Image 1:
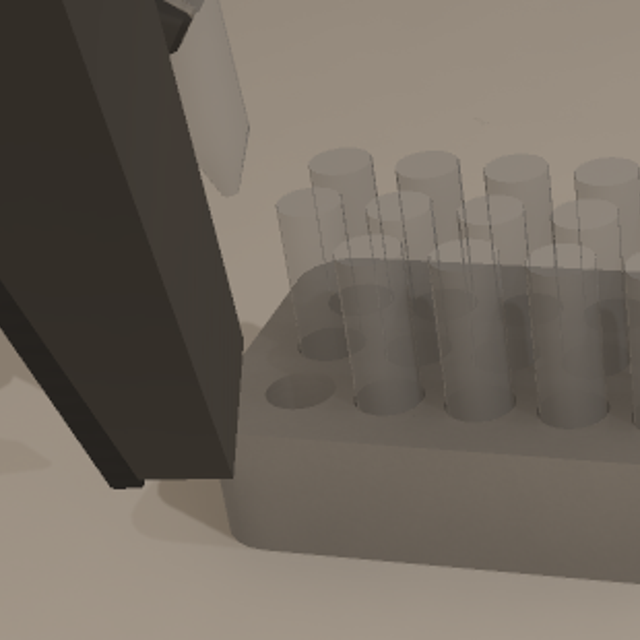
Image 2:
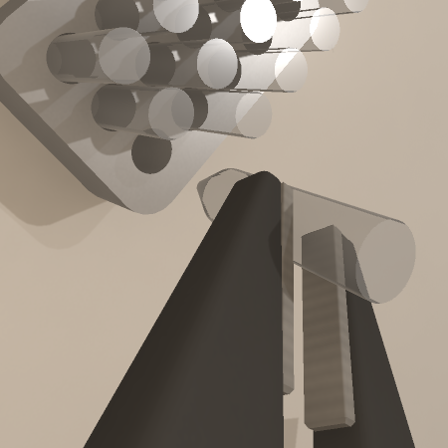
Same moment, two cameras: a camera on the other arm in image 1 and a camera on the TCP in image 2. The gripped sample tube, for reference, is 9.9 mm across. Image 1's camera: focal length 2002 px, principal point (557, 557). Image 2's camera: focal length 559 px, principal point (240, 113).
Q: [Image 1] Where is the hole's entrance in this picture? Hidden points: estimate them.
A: (300, 390)
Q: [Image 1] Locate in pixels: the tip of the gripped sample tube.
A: (230, 193)
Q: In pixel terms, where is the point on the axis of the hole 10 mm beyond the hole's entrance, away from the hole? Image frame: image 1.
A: (290, 332)
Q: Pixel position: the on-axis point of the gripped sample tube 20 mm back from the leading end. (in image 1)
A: (196, 58)
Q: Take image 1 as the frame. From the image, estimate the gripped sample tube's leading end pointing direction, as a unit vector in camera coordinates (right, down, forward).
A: [0.15, 0.84, 0.52]
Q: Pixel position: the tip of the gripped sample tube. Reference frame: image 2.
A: (202, 186)
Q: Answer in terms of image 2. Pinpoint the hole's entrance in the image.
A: (152, 151)
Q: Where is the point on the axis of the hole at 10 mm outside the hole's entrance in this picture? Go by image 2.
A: (175, 156)
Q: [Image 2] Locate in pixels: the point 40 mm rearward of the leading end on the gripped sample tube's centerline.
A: (361, 251)
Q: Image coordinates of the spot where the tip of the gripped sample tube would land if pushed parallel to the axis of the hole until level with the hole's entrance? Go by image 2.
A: (124, 164)
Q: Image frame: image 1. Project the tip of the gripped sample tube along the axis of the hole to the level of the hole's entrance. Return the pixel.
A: (265, 378)
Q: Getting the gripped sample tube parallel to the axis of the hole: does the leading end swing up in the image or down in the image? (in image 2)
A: Down
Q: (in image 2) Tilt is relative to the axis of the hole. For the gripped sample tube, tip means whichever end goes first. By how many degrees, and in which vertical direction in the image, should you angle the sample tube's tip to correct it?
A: 3.0° down
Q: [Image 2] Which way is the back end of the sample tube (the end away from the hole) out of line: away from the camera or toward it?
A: Toward it
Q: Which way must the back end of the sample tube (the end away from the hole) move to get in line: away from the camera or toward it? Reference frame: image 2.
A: Away from the camera
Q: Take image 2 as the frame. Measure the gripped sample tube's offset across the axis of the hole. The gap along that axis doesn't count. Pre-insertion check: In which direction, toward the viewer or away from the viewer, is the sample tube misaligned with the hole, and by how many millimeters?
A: Toward the viewer, 5.9 mm
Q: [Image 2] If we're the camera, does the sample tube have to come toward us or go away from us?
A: away from us
